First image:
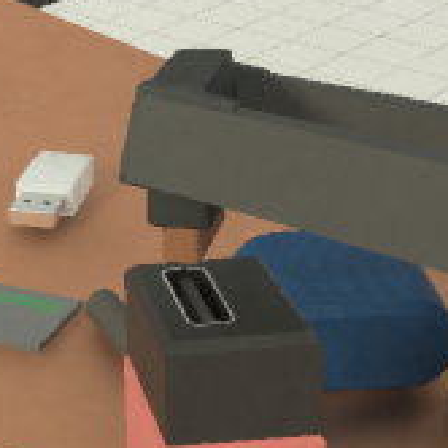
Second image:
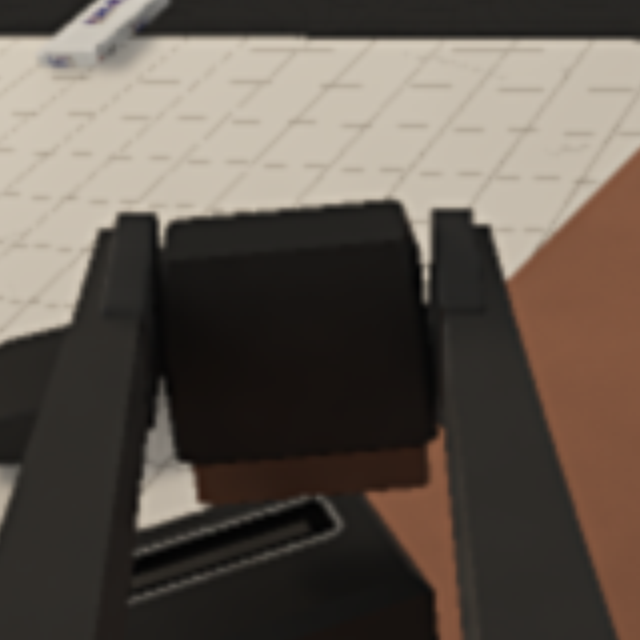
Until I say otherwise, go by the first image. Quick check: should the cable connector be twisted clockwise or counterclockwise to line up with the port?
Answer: counterclockwise
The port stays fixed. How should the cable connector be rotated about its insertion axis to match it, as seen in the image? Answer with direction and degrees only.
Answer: counterclockwise 22 degrees
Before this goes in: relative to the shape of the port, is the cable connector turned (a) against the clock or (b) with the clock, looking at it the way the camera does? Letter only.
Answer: b
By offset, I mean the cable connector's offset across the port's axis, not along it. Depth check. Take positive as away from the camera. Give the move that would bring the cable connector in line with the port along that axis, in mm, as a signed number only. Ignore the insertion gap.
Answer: -11.2
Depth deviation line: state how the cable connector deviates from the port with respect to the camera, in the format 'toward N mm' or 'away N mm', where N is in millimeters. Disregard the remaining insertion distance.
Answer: away 11.2 mm
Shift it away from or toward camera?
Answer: Toward
